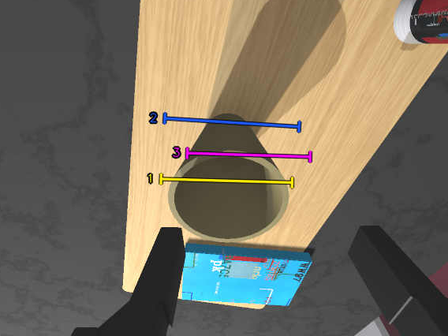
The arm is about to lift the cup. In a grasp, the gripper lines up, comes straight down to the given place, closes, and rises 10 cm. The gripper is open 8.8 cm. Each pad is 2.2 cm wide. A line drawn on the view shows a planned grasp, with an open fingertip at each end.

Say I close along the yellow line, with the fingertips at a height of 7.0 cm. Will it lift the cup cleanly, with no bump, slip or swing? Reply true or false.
true
